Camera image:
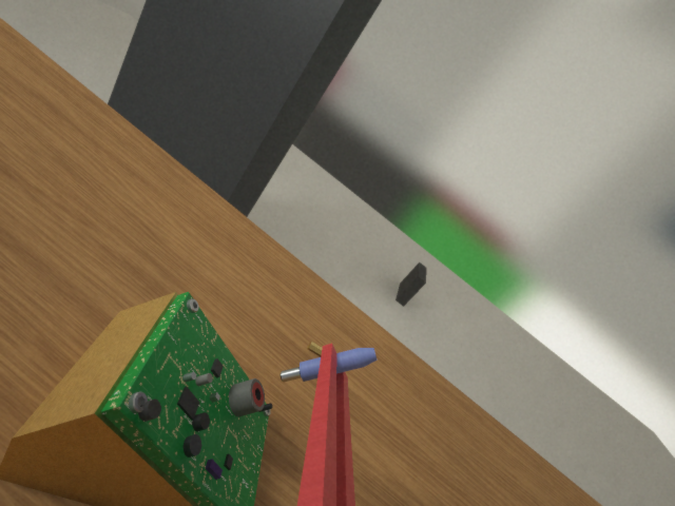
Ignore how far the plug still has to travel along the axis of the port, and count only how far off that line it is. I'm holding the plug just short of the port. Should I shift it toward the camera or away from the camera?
I should shift it away from the camera.
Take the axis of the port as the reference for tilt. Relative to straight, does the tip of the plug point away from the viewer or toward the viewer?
toward
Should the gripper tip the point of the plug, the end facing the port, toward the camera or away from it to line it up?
Away from it
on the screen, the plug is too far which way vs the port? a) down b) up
b
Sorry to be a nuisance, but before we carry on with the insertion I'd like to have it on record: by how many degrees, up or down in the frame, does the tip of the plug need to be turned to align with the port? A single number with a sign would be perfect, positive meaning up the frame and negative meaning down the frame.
-2°
